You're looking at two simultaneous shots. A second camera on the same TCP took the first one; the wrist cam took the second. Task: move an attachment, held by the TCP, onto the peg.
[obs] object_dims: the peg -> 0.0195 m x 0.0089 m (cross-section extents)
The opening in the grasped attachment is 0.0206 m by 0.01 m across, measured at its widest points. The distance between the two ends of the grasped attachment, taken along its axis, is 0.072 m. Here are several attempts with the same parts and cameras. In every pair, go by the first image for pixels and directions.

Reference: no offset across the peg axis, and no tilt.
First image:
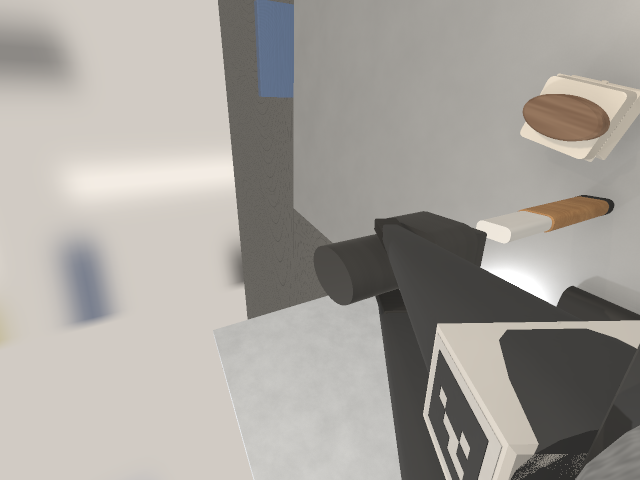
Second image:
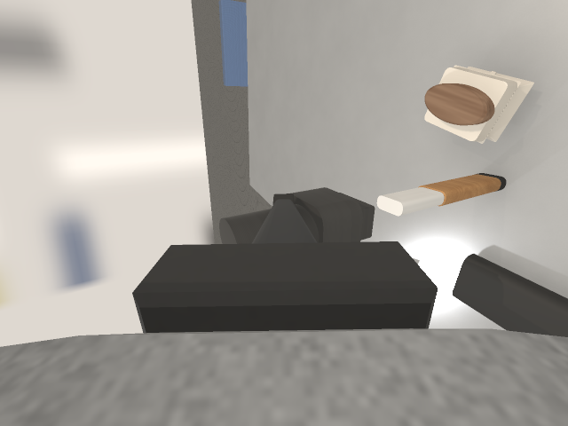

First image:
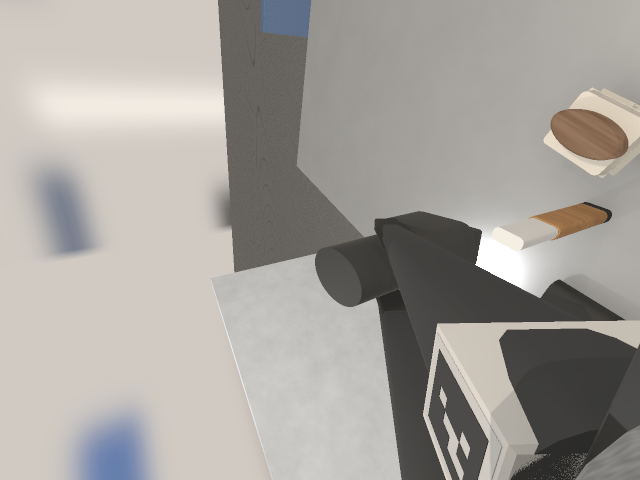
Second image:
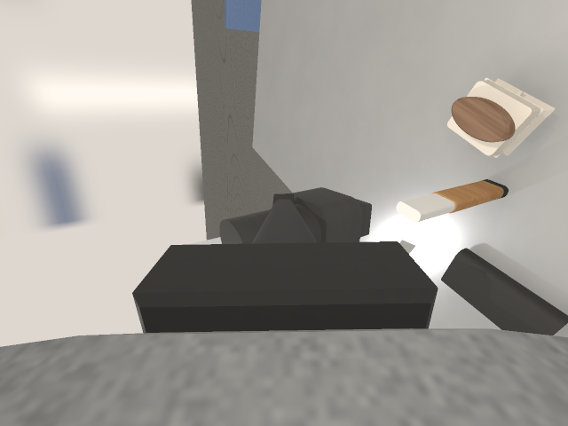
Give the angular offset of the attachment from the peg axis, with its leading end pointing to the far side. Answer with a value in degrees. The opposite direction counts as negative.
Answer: 3.9

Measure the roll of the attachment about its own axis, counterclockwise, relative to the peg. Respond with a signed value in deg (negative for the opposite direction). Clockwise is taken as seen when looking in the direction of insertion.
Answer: 12.0

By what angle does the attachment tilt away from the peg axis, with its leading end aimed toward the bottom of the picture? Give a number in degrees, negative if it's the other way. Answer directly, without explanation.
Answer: -1.8

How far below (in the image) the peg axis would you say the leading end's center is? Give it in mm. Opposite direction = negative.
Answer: -8.0

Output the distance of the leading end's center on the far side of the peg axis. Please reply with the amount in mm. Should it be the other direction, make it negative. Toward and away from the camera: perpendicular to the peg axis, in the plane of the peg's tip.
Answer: -9.0

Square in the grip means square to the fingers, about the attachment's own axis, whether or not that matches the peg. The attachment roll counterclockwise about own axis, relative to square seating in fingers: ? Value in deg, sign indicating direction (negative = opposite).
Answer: 1.1
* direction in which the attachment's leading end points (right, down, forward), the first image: [0.84, -0.20, 0.50]

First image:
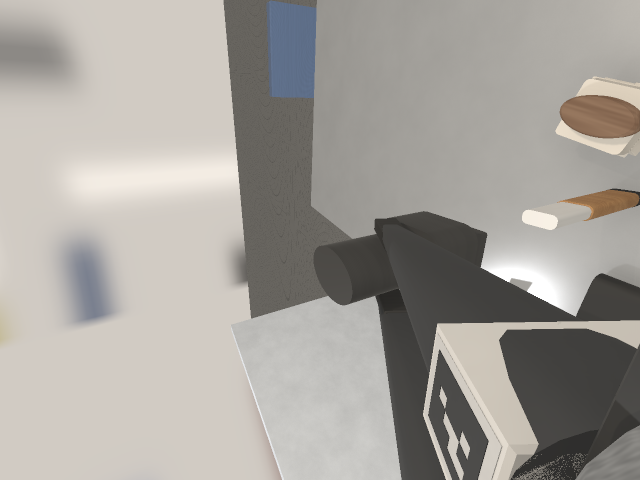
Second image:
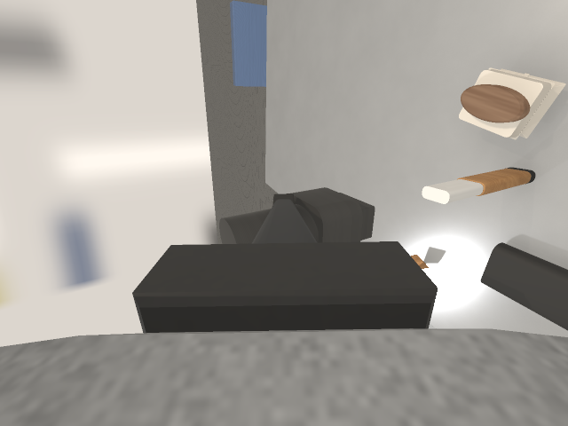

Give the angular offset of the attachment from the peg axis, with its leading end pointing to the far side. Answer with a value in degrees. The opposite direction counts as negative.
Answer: -0.1

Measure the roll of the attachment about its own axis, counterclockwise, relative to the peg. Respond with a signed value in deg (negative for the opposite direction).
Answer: 0.0

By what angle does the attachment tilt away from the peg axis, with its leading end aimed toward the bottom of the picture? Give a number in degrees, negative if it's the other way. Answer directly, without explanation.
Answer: 0.0

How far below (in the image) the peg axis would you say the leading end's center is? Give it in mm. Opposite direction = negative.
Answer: 0.1

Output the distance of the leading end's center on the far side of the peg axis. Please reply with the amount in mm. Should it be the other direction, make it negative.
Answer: 0.1

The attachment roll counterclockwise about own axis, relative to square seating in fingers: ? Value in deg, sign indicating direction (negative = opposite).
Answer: 0.0
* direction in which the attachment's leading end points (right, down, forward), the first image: [0.89, -0.18, 0.42]

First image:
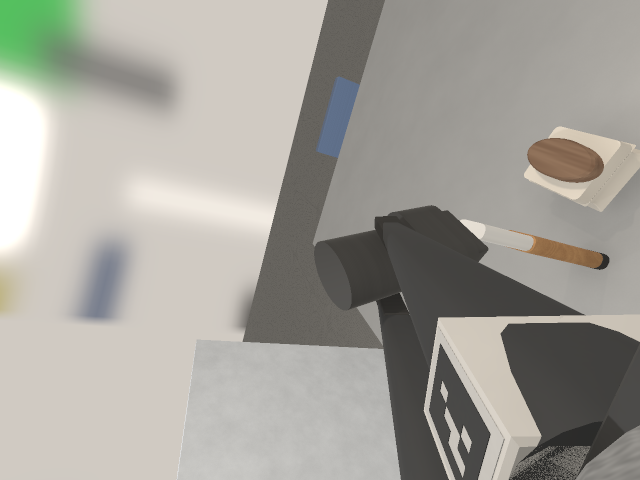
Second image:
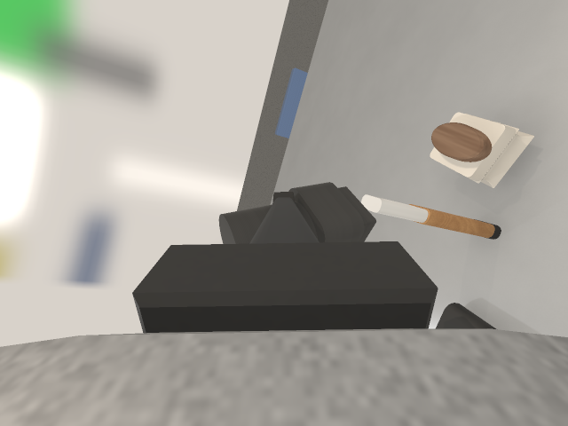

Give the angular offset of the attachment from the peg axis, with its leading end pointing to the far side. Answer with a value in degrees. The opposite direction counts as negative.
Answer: 9.1

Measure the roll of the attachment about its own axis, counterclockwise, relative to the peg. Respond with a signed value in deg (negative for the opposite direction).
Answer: -30.0

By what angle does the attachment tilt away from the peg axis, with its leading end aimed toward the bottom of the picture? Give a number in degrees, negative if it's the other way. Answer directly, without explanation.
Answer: -19.0

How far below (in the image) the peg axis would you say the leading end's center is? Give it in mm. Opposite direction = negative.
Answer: 7.4

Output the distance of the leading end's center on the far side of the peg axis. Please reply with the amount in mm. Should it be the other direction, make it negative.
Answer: -11.5

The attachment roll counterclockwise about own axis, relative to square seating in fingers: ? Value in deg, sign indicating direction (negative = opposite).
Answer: -25.2
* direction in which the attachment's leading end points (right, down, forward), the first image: [0.89, -0.18, 0.43]

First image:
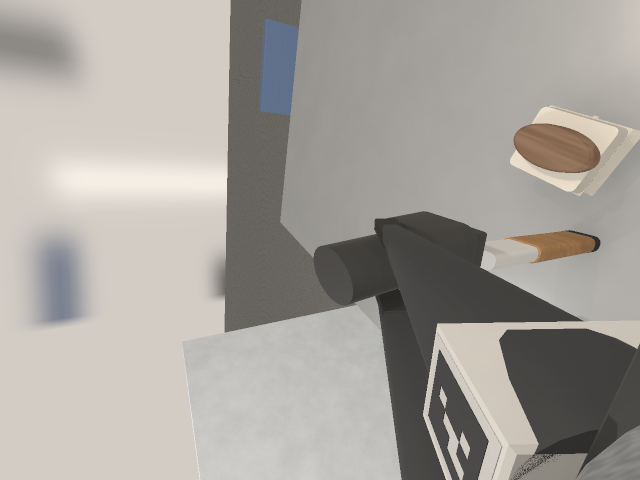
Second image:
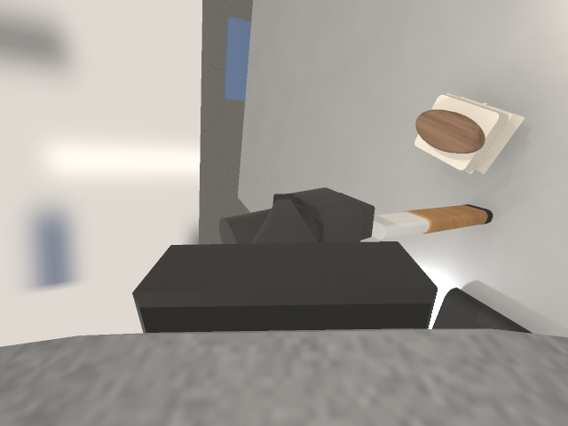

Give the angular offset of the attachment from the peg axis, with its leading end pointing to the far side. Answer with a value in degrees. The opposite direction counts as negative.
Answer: -3.3

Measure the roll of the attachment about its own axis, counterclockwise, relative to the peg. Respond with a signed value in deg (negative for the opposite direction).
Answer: -0.6

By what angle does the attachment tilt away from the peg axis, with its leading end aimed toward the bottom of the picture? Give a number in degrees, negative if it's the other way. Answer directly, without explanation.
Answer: -6.1

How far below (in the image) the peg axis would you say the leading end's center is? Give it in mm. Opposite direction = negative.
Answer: -9.0

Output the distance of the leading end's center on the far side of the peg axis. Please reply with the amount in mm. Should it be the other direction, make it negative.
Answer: 2.6

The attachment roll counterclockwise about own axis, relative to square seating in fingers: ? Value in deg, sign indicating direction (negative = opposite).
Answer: 0.1
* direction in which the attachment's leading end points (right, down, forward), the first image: [0.89, -0.18, 0.43]
